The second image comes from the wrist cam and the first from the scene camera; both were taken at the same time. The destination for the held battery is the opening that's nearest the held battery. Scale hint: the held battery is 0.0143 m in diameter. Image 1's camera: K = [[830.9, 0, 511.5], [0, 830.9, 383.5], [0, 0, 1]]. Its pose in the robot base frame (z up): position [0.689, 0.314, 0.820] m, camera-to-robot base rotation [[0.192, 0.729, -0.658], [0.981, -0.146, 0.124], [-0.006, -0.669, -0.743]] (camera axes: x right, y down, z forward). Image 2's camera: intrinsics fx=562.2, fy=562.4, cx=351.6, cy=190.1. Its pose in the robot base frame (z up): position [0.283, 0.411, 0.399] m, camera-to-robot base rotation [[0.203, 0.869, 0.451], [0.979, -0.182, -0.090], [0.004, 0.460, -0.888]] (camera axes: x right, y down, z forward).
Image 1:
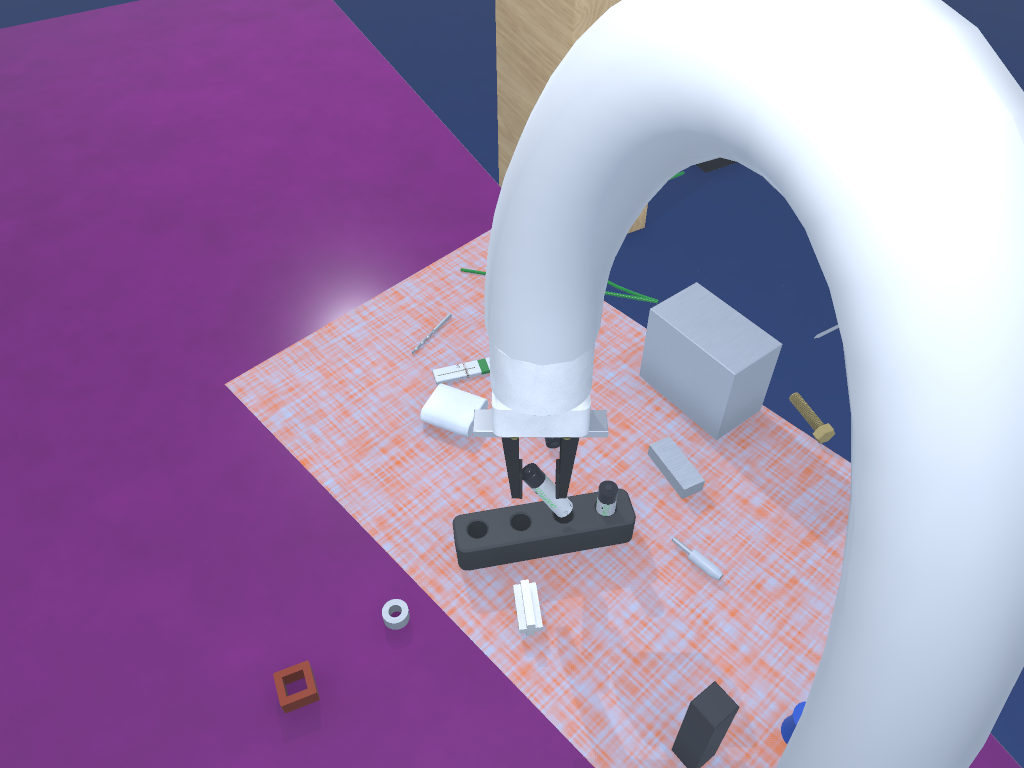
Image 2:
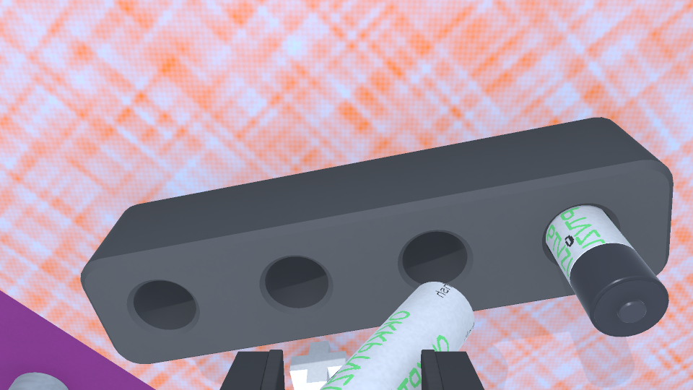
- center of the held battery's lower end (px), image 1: (564, 509)
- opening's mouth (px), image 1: (563, 514)
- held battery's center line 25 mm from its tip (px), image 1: (547, 490)
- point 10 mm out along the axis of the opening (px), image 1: (564, 506)
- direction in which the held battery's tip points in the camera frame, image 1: [0.54, 0.62, 0.57]
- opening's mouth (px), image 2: (435, 262)
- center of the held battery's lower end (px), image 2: (442, 311)
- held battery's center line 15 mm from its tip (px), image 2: (410, 350)
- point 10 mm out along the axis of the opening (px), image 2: (441, 289)
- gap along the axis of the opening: 12.5 mm
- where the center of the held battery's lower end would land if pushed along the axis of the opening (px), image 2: (434, 276)
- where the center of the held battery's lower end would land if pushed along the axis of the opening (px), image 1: (563, 518)
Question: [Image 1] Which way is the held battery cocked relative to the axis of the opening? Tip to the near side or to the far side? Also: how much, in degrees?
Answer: 1.4 deg to the near side
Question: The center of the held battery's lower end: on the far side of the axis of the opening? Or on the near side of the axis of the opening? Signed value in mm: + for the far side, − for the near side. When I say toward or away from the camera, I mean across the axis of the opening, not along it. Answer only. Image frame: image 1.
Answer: -3.9
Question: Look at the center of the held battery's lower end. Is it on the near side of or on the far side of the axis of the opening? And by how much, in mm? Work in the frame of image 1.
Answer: 3.9 mm to the near side
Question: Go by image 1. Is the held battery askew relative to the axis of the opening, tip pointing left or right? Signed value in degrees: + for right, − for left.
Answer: 32.8
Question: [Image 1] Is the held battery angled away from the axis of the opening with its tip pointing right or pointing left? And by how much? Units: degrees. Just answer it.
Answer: 32.8 deg right
